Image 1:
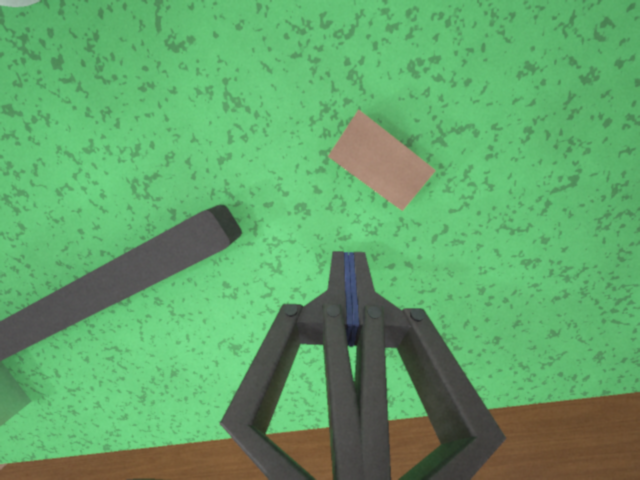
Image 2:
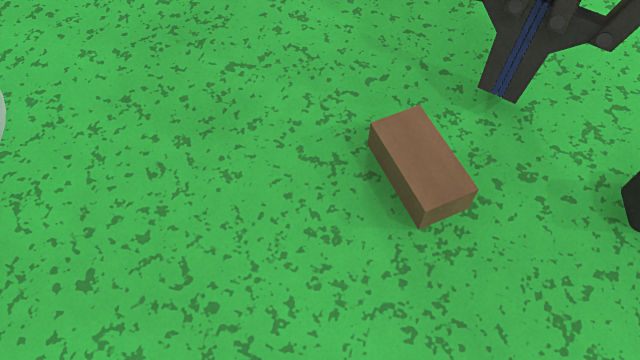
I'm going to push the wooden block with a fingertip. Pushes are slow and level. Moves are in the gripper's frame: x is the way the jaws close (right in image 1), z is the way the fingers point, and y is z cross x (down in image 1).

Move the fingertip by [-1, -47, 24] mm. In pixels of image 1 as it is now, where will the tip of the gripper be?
[351, 149]

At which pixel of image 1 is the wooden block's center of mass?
[378, 163]

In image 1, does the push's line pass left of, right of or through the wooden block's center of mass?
Left of it

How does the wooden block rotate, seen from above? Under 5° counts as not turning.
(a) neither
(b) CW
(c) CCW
b
